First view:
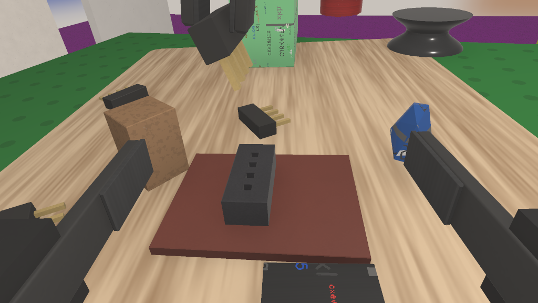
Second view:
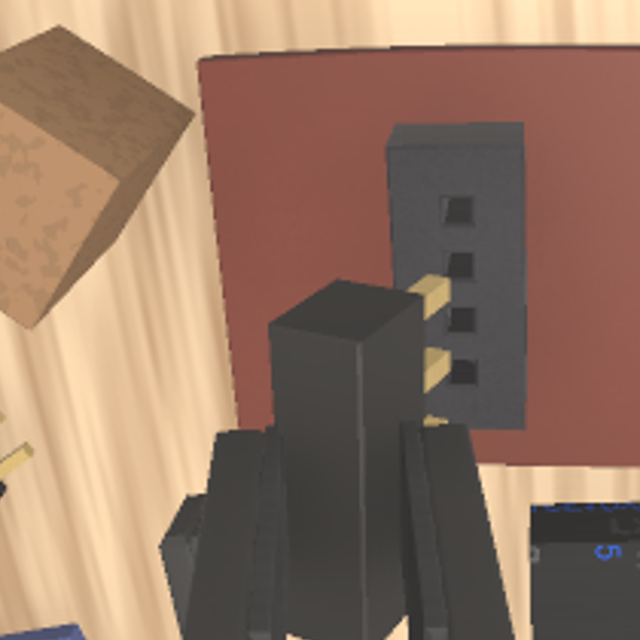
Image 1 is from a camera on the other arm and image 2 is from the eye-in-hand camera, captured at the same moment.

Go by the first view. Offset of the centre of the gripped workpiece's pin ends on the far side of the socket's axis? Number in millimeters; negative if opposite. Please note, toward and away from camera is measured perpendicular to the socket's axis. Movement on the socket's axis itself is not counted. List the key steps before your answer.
The first view: leading end at (244, 76), socket at (251, 169)
The second view: leading end at (438, 394), socket at (459, 294)
Let g be the gap along the axis, d the offset away from the first view's camera, and s the offset to the right in the first view
s ≈ 1.0 mm
In the first view it looks 35.8 mm out along the axis: 0.8 g + 0.6 d = 35.8
In the second view it looks 10.7 mm out along the axis: 0.37 g - 0.87 d - 0.32 s = 10.7
Solving: g = 41.1 mm, d = 4.8 mm
Final answer: 4.8
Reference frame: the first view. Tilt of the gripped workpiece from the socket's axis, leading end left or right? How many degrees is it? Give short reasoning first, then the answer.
Leading end at (244, 76)
20 mm back along its center line: (220, 26)
If it were straight, that would be at (239, 21)
The difference has a component of 19.8 px left
At about 2.83 px/mm, that's 19.8 / 2.83 = 7.0 mm
Its rear end leans asin(7.0 / 20) = 20° that way, so its leading end points right
Final answer: right, 20 deg
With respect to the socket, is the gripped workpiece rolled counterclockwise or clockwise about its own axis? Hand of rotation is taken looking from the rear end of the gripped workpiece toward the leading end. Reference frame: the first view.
clockwise
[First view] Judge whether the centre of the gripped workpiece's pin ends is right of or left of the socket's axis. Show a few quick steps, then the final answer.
Leading end at (244, 76), socket at (251, 169)
Gap along the axis ≈ 41.1 mm
Pushed straight in, it lands at (252, 162)
Its miss has a component of 2.1 px right
Scale that way ≈ 2.2 px/mm
Offset = 2.1 / 2.2 = 1.0 mm
Final answer: right
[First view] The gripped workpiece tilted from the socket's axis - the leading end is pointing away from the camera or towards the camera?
towards
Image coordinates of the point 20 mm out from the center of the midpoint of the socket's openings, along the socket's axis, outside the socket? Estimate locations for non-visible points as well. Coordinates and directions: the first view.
(247, 130)
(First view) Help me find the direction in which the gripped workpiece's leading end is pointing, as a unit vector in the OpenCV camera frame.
[0.41, 0.78, 0.47]
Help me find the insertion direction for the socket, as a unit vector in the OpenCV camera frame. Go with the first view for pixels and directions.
[0.06, 0.83, 0.56]
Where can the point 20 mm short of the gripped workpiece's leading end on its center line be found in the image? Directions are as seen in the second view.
(345, 480)
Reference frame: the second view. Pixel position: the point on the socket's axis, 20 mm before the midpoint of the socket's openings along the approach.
(450, 353)
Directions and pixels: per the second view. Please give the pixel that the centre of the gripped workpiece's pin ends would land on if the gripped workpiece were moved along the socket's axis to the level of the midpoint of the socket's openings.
(459, 262)
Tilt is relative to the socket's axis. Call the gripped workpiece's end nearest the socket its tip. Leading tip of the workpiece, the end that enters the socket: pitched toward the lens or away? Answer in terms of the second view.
Toward the lens
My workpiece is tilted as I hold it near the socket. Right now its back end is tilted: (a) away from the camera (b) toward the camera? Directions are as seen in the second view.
a
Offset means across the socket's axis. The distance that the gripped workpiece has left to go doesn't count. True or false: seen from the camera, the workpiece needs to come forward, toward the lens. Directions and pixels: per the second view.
False
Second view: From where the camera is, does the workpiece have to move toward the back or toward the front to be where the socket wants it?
back
